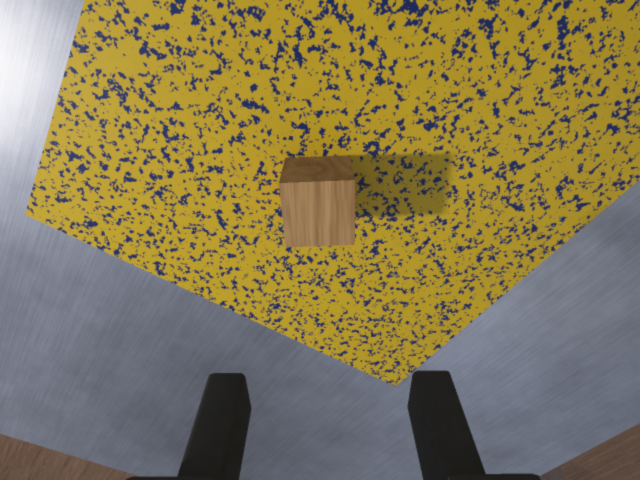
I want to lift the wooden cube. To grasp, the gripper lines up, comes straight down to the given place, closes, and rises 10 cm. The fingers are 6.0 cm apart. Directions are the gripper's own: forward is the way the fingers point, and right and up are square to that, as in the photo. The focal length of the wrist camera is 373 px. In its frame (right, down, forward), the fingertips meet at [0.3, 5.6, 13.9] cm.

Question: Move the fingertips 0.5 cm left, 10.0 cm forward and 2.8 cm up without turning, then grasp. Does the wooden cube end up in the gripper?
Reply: Yes

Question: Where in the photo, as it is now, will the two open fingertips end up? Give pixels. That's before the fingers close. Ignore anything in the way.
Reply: [263, 206] and [369, 204]
